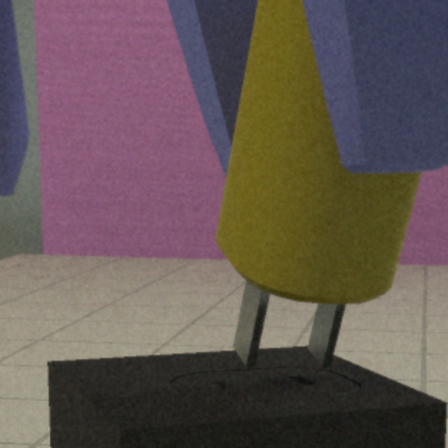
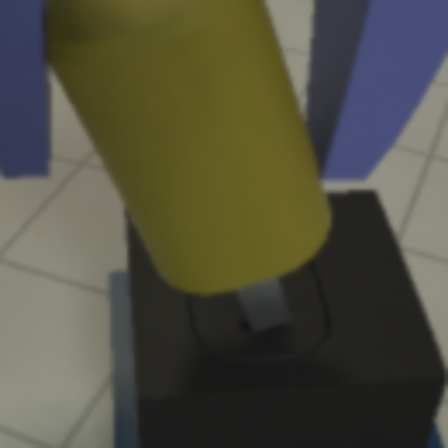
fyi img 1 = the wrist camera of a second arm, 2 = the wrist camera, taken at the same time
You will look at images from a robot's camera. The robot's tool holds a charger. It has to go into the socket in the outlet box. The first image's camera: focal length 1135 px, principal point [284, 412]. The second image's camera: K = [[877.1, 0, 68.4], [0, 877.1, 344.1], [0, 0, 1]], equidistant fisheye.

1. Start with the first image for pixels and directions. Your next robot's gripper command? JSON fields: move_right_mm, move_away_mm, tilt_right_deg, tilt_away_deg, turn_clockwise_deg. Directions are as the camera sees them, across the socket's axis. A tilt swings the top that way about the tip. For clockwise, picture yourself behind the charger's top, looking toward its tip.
{"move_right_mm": -2.5, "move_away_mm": -2.2, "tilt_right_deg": -10, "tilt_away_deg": 15, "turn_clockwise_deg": 0}

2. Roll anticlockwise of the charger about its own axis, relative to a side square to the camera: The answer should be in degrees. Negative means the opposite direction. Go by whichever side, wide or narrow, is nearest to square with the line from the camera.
26
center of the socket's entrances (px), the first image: [265, 383]
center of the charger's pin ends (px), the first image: [281, 358]
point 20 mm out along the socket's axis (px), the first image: [266, 253]
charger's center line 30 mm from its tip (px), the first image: [322, 174]
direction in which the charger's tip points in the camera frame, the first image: [-0.20, 0.86, 0.47]
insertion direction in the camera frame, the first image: [-0.01, 0.97, 0.23]
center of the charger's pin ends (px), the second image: [266, 294]
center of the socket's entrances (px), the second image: [256, 297]
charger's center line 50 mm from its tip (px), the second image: [163, 40]
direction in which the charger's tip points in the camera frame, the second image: [0.40, 0.58, 0.71]
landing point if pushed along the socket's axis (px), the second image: [265, 310]
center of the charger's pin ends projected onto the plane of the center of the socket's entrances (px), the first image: [281, 380]

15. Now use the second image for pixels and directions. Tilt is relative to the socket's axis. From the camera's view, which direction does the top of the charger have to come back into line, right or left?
Right
